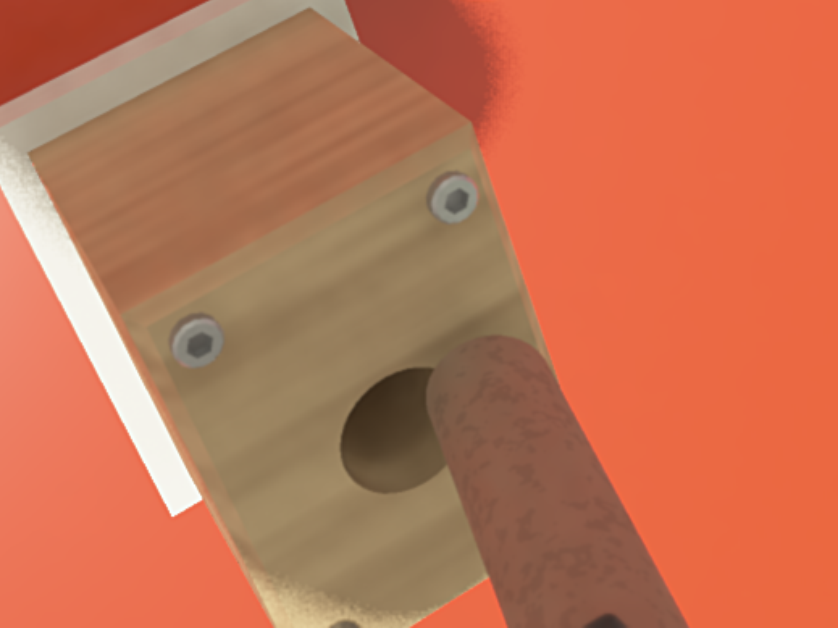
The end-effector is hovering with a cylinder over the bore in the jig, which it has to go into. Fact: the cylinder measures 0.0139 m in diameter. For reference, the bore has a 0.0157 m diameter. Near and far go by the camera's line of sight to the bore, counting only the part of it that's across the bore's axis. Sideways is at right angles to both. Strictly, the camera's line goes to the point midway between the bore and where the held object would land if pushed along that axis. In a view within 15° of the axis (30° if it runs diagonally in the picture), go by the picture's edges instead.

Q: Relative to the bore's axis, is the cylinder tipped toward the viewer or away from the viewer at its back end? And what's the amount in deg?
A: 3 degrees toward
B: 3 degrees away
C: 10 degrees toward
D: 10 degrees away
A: C
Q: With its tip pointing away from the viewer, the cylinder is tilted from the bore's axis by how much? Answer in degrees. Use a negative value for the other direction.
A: +10
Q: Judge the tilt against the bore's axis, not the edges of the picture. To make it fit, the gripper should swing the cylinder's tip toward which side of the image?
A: Left
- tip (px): (489, 392)
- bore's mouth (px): (405, 431)
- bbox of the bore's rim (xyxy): [340, 367, 468, 493]
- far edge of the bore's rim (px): (441, 470)
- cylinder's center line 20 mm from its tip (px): (541, 507)
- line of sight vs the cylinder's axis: 35 degrees
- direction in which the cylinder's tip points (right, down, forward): [-0.09, -0.31, 0.95]
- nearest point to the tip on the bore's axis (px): (423, 452)
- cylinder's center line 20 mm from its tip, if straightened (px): (594, 500)
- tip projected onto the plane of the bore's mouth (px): (470, 372)
